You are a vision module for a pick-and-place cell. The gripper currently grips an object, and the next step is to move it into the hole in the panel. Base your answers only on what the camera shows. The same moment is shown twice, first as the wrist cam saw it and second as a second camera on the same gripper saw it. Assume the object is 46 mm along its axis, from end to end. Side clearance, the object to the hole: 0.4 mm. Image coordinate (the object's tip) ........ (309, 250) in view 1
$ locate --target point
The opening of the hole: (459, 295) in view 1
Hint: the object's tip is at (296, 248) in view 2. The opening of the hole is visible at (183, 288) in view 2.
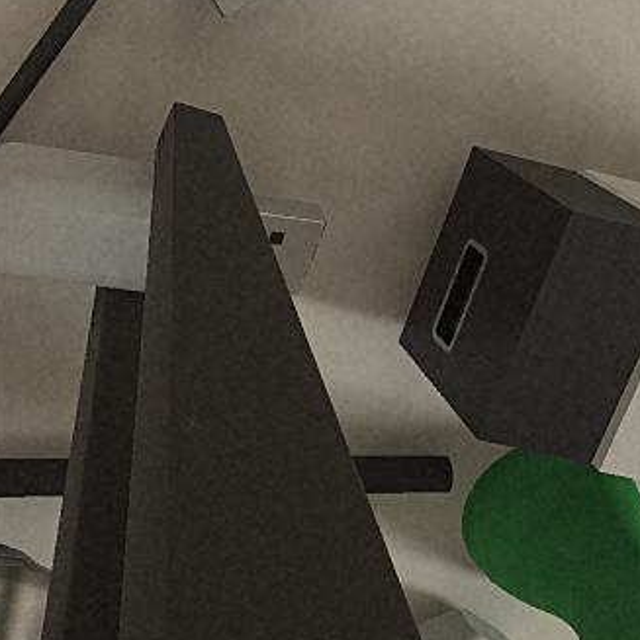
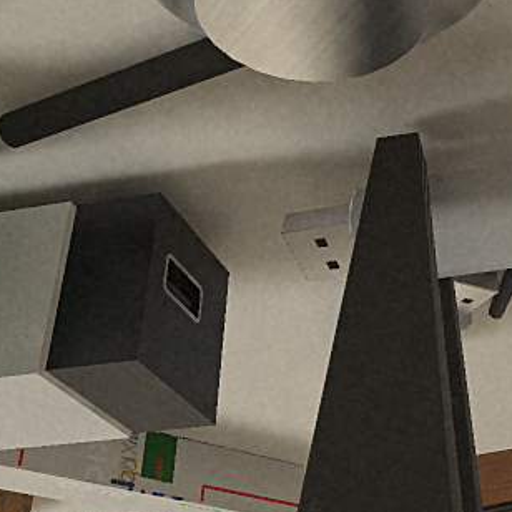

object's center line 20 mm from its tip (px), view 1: (159, 229)
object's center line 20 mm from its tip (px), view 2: (414, 230)
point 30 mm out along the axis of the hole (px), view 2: (359, 266)
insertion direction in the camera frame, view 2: [-0.96, 0.15, 0.22]
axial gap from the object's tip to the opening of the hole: 19.3 mm
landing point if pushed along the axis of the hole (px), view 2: (186, 263)
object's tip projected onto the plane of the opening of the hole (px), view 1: (446, 282)
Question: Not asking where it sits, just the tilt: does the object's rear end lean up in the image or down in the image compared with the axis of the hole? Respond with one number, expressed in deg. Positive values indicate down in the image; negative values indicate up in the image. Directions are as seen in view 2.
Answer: -1
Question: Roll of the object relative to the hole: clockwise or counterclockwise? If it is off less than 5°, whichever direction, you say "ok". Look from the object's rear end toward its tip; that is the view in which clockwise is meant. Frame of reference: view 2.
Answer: clockwise
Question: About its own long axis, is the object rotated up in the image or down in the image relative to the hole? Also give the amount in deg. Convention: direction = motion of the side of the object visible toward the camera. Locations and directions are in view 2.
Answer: 16° up
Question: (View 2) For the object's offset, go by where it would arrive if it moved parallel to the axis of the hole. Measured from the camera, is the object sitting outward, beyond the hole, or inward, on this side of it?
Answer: Outward
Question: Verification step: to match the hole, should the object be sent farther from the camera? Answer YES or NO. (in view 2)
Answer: NO
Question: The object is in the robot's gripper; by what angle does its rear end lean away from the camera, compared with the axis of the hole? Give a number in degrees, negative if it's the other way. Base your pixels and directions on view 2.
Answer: -5
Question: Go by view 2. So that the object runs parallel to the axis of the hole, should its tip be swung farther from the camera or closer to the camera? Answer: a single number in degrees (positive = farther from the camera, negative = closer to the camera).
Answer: -5
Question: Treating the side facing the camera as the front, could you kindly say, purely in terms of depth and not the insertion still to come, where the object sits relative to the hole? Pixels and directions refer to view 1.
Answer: Behind it
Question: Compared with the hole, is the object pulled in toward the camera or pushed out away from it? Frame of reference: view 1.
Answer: Pushed out
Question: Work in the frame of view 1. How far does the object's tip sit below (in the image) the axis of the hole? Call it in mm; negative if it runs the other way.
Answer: -1.2
